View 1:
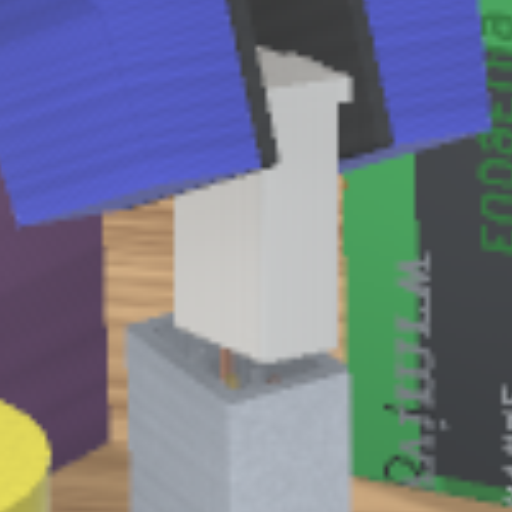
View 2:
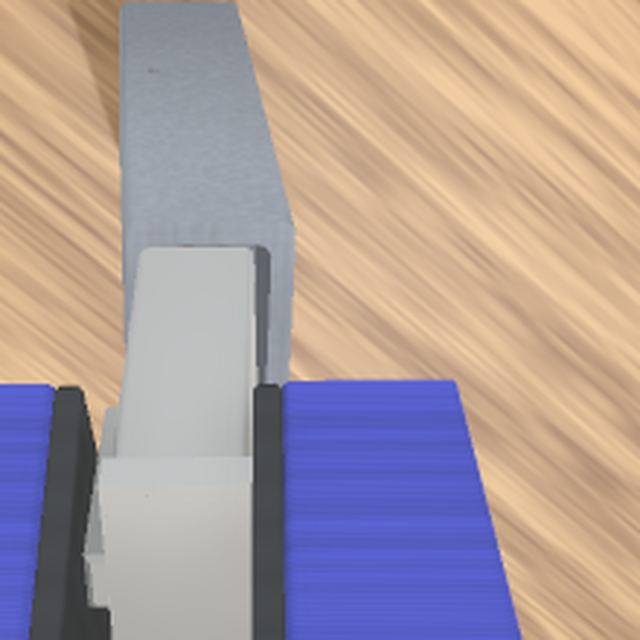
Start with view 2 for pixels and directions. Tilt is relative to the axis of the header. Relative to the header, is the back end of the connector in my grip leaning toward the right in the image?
No
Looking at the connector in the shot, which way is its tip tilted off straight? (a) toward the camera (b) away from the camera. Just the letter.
a
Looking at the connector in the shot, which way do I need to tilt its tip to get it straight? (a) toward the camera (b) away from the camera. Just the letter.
b
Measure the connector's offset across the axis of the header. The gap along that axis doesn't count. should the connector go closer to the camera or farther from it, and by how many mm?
farther from the camera, 1.7 mm
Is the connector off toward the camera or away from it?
toward
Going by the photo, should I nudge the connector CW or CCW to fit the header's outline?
Nudge it 3° CW.
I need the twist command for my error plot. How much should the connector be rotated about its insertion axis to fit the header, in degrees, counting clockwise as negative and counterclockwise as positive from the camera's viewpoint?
-3°
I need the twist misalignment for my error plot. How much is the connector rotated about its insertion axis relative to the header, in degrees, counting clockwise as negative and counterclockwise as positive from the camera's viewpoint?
3°
